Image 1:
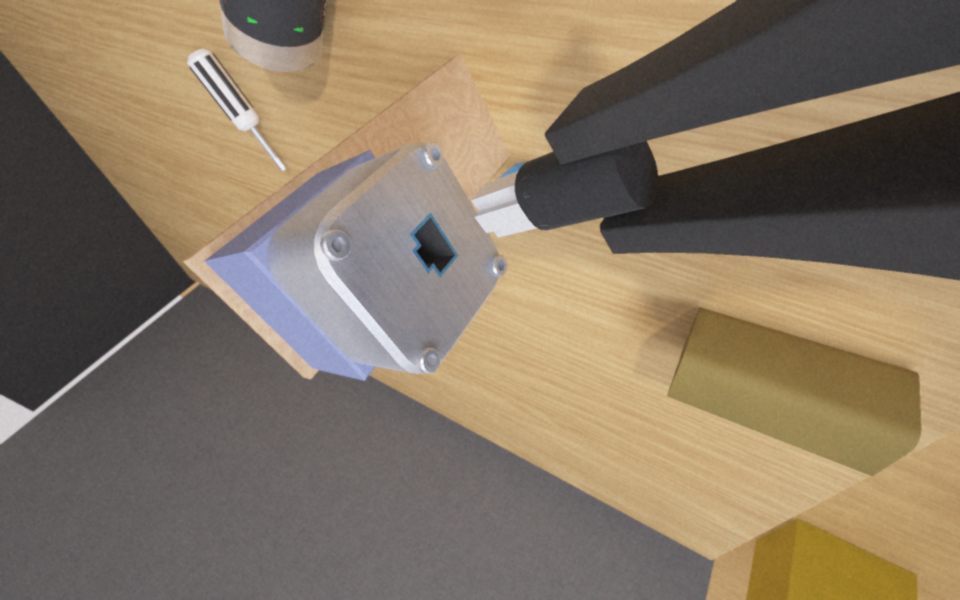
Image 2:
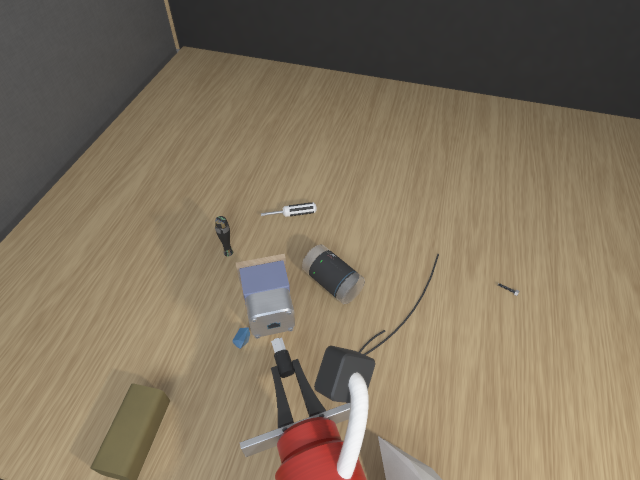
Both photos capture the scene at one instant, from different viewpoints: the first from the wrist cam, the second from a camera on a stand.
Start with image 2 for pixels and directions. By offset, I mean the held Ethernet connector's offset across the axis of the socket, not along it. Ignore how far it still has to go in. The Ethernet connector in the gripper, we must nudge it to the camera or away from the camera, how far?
To the camera, 11.7 mm.
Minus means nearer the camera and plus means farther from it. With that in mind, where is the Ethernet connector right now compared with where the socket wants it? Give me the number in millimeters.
+11.7 mm
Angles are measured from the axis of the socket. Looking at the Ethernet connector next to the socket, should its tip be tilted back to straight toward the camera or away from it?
Its tip should be tilted back toward the camera.
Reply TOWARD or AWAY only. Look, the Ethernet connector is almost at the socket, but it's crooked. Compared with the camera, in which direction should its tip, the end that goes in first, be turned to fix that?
TOWARD
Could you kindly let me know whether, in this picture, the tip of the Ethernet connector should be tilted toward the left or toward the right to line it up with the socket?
The tip should be tilted toward the right.
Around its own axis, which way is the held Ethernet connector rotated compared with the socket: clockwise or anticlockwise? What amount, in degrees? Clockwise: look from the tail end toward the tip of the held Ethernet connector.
3° anticlockwise
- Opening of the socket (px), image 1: (435, 245)
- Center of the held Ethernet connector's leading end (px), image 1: (490, 211)
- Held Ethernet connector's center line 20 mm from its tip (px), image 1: (554, 191)
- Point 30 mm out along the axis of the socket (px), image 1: (532, 232)
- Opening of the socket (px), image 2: (273, 325)
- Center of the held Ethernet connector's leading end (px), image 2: (276, 340)
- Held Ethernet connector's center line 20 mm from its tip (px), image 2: (282, 357)
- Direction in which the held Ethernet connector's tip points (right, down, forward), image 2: [-0.34, -0.72, 0.61]
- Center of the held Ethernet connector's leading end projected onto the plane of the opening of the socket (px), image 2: (274, 331)
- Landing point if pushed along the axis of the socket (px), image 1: (459, 217)
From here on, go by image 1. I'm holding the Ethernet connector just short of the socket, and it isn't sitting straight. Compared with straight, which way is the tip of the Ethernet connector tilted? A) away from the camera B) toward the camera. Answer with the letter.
A
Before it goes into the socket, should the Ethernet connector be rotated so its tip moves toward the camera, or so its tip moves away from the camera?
It should be rotated so its tip moves toward the camera.
